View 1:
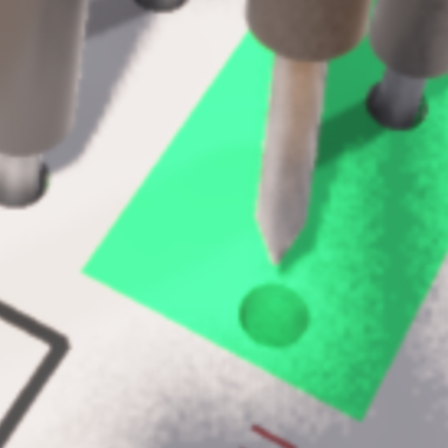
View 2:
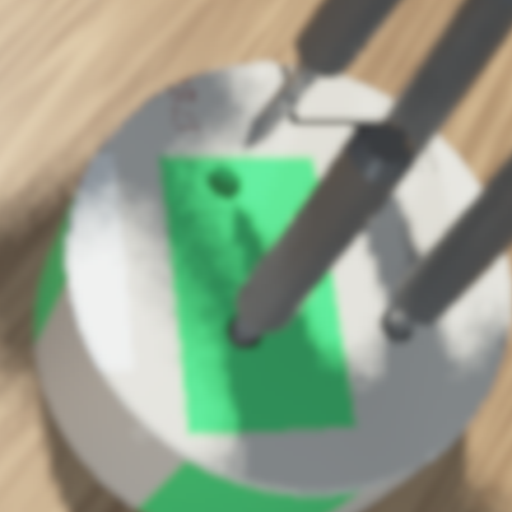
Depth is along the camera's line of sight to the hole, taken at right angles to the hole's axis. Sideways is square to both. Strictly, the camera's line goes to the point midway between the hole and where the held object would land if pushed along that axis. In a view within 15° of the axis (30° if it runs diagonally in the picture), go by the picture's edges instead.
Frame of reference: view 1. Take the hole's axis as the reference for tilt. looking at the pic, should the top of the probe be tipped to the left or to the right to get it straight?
right
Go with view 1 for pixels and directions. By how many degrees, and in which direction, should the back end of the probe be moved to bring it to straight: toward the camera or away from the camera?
3°, toward the camera
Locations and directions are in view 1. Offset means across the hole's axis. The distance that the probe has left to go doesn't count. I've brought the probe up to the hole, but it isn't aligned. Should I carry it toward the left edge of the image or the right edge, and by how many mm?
The right edge, 1.2 mm
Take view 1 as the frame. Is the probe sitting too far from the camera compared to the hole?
No
